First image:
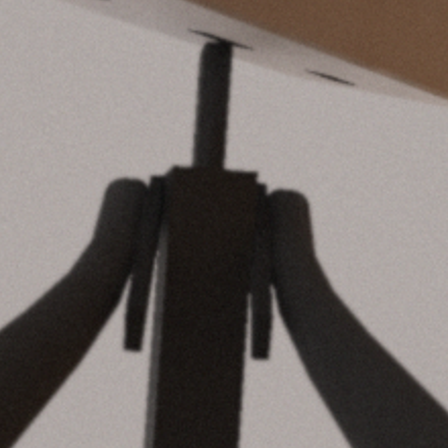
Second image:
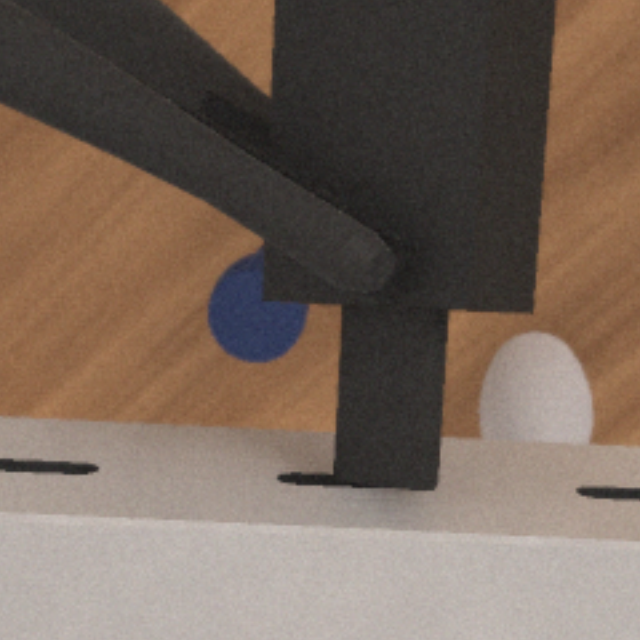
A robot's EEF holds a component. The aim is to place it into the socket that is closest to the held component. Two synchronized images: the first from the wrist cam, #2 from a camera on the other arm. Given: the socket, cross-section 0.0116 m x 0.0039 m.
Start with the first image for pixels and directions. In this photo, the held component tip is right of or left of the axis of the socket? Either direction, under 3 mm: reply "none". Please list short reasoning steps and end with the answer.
Leading end at x=216, y=48, socket at x=221, y=39
Gap along the axis ≈ 0.8 mm
Pushed straight in, it lands at x=217, y=42
Its miss has a component of 3.3 px left
Scale that way ≈ 7.86 px/mm
Offset = 3.3 / 7.86 = 0.4 mm
Final answer: none
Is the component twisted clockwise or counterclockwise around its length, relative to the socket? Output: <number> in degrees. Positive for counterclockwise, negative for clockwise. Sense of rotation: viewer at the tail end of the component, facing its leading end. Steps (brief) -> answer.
Across its leading end, its midline runs from x=202, y=47 to x=229, y=49
Matched to the socket, that would run from x=205, y=49 to x=227, y=48
So it's rolled about 40° clockwise
Final answer: -40
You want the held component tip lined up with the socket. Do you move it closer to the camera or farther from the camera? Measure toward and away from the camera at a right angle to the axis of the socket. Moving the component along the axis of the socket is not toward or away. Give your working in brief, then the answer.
The first image: leading end at x=216, y=48, socket at x=221, y=39
The second image: leading end at x=384, y=484, socket at x=338, y=480
Let g be the gap along the axis, d the offset away from the first image's camera, and s the offset to the right in the first image
s ≈ -0.4 mm
In the first image it looks 1.2 mm out along the axis: 1.0 g + 0.07 d = 1.2
In the second image it looks 4.3 mm across the axis (right is positive): 0.82 d + 0.57 s = 4.3
Solving: g = 0.8 mm, d = 5.5 mm
Final answer: closer
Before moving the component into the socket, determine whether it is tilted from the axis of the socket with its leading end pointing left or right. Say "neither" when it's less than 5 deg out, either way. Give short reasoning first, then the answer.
Leading end at x=216, y=48
30 mm back along its center line: x=199, y=279
If it were straight, that would be at x=165, y=272
The difference has a component of 34.8 px right
At about 7.69 px/mm, that's 34.8 / 7.69 = 4.5 mm
Its tail end leans asin(4.5 / 30) = 9° that way, so its leading end points left
Final answer: left
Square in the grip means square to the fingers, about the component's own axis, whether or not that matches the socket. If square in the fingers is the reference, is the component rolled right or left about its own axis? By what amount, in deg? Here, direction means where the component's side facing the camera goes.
right, 5 deg
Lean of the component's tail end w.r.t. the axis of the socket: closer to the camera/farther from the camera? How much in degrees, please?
closer, 6 deg
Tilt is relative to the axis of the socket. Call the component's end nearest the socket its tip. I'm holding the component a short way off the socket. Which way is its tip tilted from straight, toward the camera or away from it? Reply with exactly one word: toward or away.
away
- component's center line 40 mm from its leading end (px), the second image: x=410, y=37
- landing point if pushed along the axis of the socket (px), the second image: x=384, y=493
